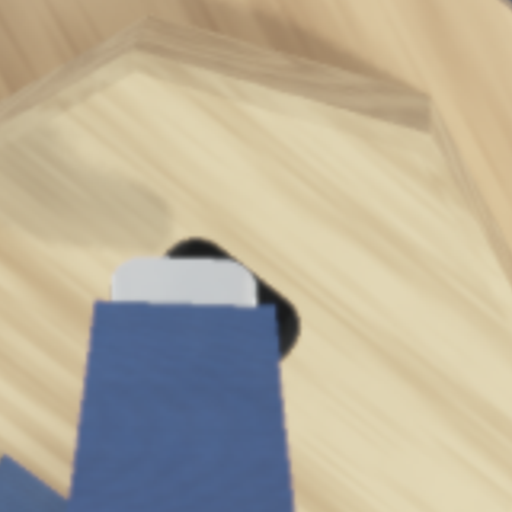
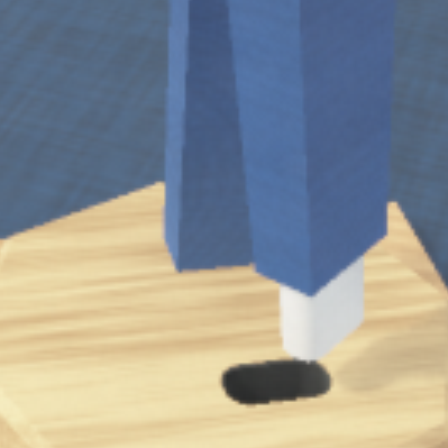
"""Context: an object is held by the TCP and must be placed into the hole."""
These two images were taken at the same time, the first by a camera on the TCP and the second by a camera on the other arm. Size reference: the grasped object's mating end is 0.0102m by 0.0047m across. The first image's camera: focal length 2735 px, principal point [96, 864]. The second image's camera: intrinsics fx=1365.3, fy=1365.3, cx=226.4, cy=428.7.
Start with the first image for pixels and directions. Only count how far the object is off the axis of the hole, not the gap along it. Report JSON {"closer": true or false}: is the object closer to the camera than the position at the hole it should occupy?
{"closer": true}
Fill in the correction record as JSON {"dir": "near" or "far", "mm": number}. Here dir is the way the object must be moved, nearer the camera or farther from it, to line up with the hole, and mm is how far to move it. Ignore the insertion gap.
{"dir": "far", "mm": 2.5}
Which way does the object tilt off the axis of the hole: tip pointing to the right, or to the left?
Left
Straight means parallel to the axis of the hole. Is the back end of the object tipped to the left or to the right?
right
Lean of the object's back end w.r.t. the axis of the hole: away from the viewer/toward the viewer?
Away
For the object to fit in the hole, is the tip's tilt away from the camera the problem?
No
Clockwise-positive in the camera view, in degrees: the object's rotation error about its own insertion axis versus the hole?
-35°
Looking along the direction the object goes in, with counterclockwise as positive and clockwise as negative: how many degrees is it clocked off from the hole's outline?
35°
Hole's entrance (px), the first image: [226, 305]
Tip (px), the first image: [182, 288]
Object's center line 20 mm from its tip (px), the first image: [180, 417]
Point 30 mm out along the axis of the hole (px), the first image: [195, 443]
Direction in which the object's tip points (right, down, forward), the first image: [0.03, -0.59, 0.81]
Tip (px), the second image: [324, 332]
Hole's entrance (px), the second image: [276, 380]
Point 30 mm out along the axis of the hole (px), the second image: [311, 136]
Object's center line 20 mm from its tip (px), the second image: [319, 165]
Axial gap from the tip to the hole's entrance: 6.8 mm
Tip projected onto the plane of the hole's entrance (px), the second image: [315, 381]
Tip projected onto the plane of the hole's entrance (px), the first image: [190, 261]
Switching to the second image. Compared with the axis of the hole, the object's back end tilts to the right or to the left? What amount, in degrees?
9 deg left
